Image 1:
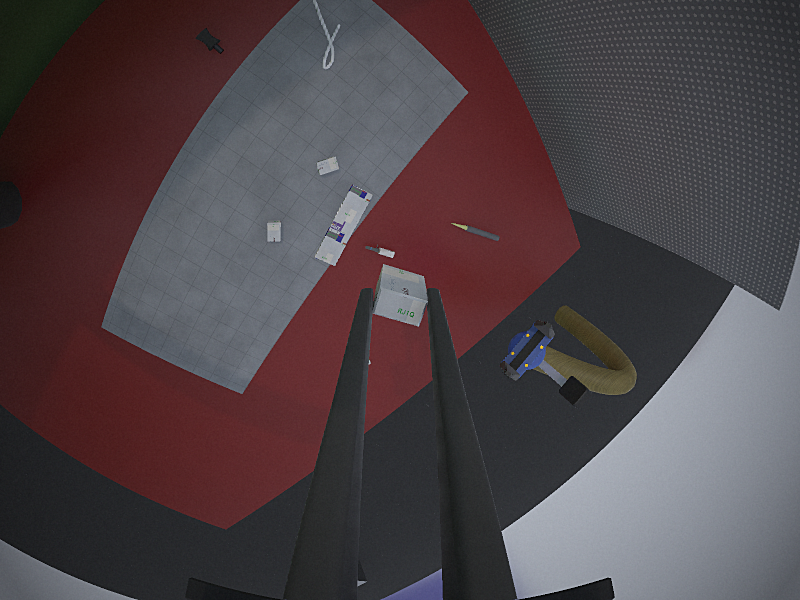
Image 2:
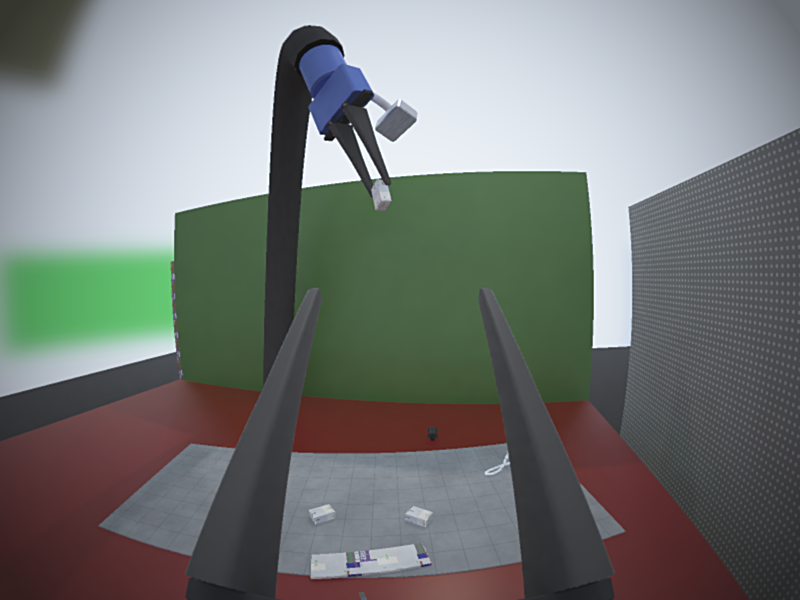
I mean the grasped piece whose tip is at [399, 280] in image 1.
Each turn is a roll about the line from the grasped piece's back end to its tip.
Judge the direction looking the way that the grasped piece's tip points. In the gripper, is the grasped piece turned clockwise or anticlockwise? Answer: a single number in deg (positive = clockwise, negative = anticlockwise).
17.6
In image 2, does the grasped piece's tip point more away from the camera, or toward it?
toward
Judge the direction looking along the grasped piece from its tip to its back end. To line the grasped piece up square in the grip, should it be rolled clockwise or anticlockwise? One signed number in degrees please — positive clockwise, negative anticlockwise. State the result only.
17.6
